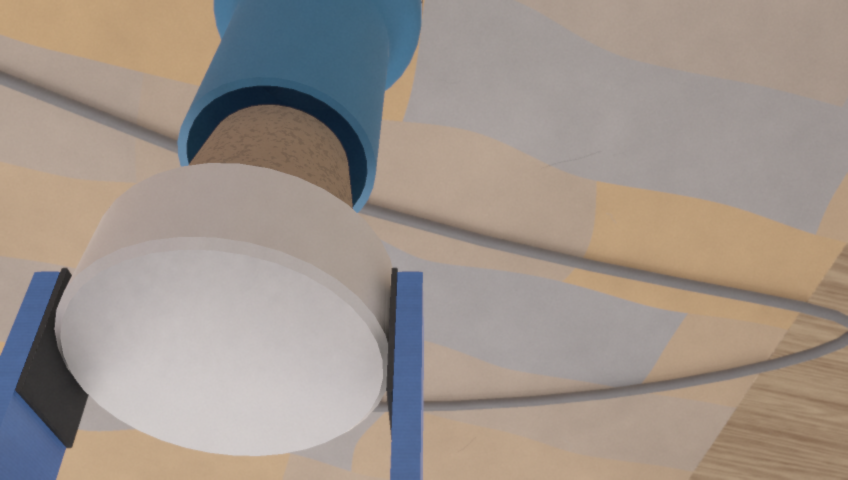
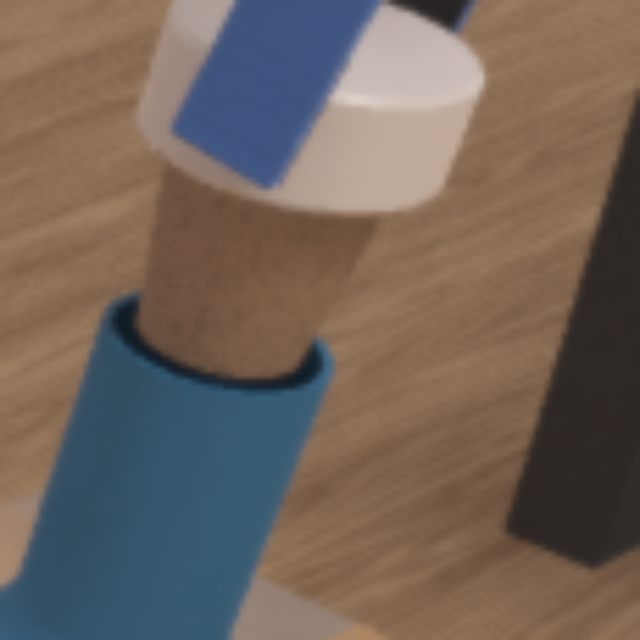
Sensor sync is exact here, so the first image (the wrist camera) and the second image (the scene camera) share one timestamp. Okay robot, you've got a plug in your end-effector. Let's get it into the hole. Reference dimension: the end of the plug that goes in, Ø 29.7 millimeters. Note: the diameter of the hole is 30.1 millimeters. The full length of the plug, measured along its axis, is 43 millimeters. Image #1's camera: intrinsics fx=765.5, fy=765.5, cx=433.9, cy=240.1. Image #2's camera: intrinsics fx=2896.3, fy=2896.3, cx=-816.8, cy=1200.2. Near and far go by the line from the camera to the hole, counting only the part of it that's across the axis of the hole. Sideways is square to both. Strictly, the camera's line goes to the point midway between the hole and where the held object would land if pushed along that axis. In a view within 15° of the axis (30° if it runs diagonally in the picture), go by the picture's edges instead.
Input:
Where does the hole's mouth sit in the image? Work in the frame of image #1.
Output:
(277, 164)
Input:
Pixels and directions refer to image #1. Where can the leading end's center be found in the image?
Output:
(278, 165)
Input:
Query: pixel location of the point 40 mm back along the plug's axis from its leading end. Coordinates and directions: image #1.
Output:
(230, 347)
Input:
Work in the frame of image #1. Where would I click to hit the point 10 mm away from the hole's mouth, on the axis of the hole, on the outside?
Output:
(267, 201)
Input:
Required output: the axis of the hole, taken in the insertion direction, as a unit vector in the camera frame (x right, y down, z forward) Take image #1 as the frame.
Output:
[0.01, -0.66, 0.75]
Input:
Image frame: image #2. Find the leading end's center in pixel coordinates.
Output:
(218, 339)
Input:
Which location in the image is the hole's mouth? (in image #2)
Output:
(217, 340)
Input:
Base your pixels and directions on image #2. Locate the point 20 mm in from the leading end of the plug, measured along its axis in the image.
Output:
(267, 204)
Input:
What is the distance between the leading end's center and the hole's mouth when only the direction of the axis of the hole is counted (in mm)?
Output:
0 mm
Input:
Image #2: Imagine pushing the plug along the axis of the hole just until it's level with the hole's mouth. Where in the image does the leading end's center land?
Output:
(218, 340)
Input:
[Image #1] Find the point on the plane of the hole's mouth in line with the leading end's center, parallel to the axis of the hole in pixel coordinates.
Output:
(278, 164)
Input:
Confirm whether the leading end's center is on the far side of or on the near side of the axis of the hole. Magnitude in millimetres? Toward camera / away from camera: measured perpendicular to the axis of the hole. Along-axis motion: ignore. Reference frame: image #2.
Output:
0 mm
